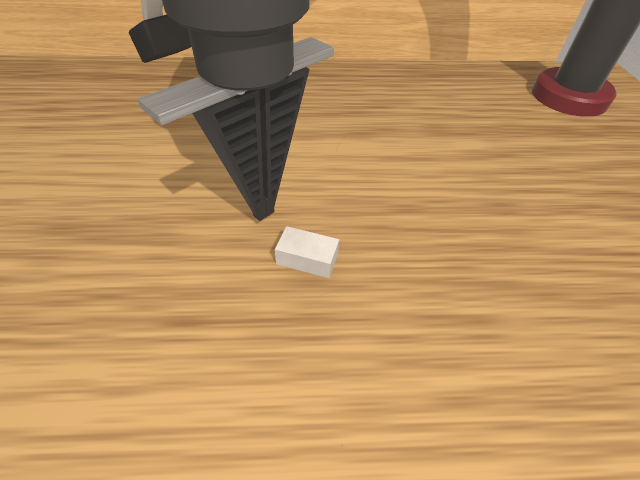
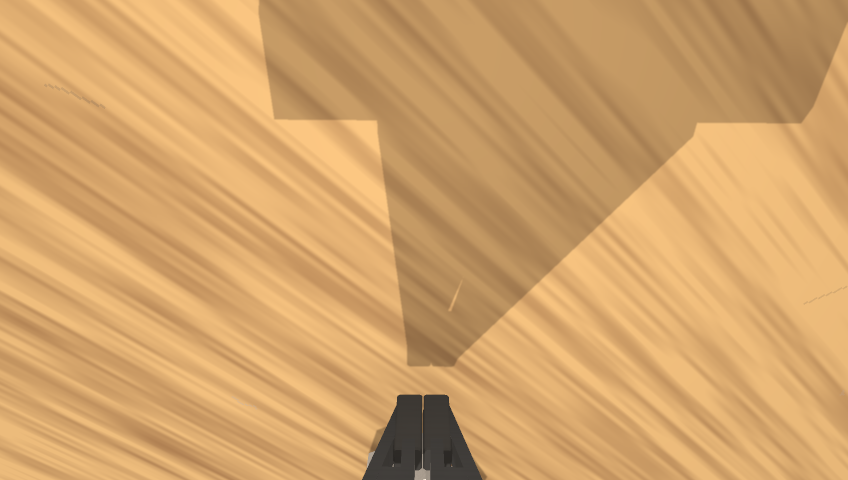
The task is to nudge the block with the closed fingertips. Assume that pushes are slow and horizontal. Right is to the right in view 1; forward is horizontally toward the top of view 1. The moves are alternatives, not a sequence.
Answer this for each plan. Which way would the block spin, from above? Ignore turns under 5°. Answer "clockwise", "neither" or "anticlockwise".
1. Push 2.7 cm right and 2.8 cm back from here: neither
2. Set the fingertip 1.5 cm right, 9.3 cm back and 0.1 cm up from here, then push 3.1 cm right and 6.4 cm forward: anticlockwise
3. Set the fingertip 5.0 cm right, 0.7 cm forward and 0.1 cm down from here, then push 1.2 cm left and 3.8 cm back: neither
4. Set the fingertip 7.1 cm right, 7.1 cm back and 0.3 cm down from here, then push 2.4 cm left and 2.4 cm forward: neither
